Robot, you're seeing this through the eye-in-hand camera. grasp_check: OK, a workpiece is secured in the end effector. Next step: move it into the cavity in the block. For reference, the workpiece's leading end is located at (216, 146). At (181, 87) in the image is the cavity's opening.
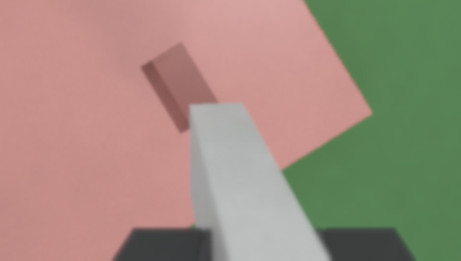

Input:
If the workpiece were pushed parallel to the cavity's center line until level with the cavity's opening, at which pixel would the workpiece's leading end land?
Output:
(226, 123)
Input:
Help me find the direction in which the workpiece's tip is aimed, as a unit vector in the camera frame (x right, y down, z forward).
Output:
[-0.16, -0.02, 0.99]
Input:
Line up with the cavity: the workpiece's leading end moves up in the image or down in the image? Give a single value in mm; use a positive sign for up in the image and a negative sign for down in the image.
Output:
7.7
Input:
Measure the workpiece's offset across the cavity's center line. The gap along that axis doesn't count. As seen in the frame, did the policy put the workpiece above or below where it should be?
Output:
Below
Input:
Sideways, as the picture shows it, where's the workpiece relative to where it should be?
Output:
Too far right
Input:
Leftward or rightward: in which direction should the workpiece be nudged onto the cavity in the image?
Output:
Leftward
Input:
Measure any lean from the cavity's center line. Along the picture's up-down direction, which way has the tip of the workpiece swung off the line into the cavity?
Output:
Upward
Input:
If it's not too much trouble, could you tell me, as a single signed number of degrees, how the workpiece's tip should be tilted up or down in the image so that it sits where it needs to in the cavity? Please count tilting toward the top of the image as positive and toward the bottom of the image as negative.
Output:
-3.5°
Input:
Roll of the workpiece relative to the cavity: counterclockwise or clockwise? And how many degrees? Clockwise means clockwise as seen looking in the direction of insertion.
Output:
Clockwise, 31.9°
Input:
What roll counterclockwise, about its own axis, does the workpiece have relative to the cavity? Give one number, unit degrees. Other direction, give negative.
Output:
-31.9
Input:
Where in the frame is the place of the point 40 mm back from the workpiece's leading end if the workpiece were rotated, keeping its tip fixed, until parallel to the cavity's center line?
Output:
(184, 216)
